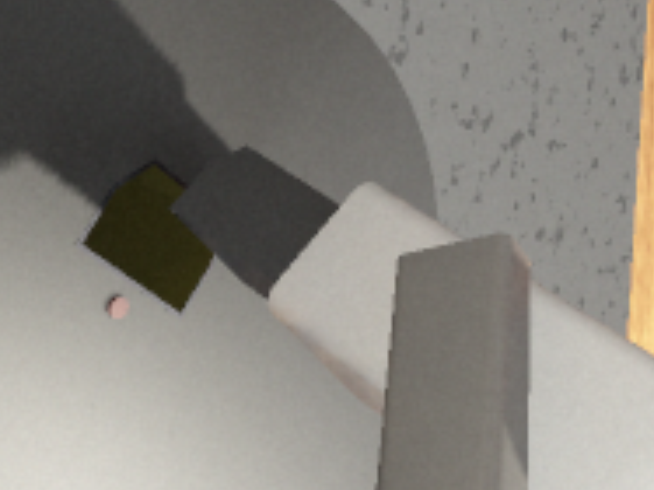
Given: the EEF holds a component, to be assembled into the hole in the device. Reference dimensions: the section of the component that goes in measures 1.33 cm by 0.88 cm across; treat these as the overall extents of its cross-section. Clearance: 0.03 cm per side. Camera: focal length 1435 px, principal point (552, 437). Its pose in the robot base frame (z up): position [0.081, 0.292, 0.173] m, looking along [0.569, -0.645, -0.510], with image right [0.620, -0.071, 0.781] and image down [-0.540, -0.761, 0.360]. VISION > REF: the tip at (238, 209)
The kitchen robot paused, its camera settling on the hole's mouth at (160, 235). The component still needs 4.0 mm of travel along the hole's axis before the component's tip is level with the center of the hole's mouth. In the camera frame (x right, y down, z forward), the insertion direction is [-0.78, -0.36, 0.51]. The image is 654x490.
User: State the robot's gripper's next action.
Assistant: Swing the component's tail end 9 degrees toward the top of the picture, pivoting on its tip. Twist it 5 degrees anticlockwise, as seen from its tail end. Shift the component 5.0 mm toward the bottom of the picture and 3.6 mm nearer to the camera. Then slide it straight in.
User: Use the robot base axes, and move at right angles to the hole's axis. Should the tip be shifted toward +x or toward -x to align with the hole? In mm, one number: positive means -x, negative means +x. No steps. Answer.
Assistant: 6.1
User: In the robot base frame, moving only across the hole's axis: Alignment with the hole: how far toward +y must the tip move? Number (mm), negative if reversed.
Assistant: -0.9
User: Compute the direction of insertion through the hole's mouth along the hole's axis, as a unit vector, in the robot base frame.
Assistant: [0.00, 0.00, -1.00]
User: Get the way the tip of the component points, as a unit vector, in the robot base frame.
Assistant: [0.08, 0.13, -0.99]
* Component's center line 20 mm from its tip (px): (386, 309)
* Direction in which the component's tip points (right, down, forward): [-0.73, -0.50, 0.47]
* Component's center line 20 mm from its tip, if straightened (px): (397, 276)
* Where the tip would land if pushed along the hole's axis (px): (209, 197)
